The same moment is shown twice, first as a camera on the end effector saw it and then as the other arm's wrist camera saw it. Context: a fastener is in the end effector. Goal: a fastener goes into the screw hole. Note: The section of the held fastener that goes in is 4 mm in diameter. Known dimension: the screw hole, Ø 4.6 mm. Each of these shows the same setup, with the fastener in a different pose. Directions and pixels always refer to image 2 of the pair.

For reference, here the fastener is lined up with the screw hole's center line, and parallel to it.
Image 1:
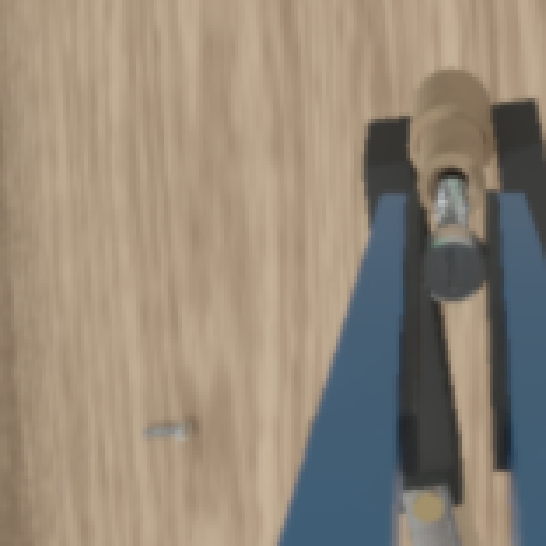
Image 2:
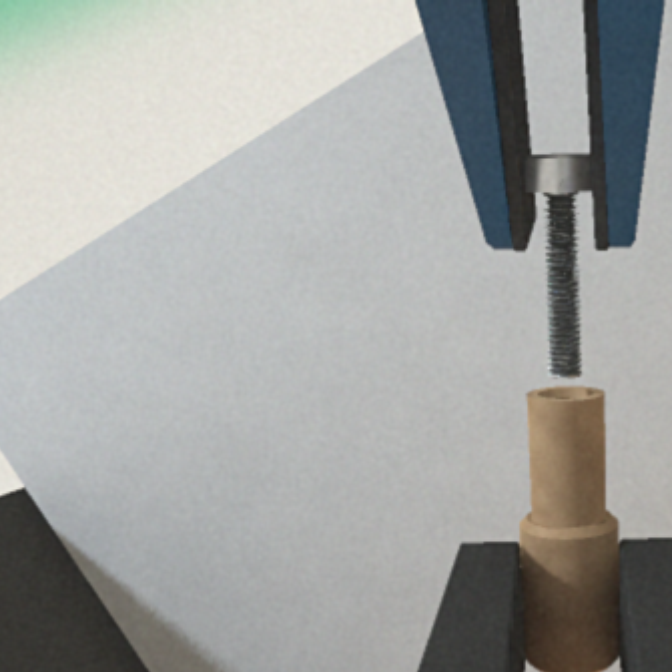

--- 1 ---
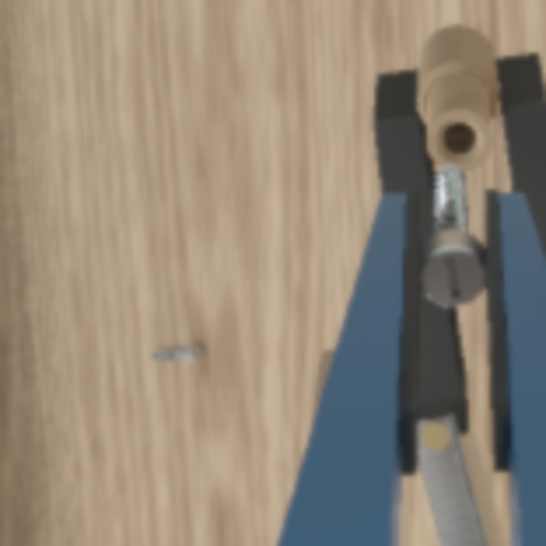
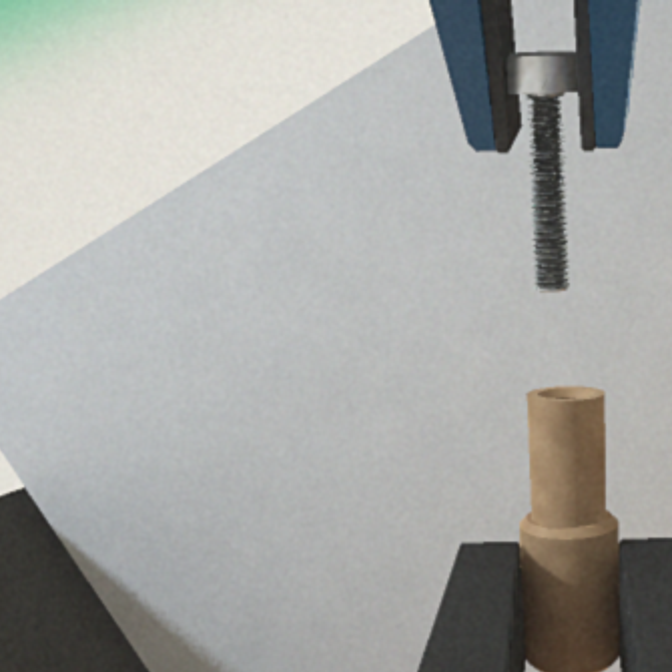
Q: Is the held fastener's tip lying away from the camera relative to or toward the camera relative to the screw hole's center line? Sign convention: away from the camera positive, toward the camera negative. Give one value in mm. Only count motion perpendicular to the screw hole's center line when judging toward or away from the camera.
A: 0
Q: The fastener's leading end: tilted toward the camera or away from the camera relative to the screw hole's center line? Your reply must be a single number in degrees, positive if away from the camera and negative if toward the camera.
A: +3.7
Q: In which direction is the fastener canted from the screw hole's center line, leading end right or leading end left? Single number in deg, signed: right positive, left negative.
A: +0.3
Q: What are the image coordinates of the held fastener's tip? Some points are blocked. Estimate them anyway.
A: [551, 289]
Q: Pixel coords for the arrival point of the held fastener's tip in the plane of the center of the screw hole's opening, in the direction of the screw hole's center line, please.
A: [554, 393]
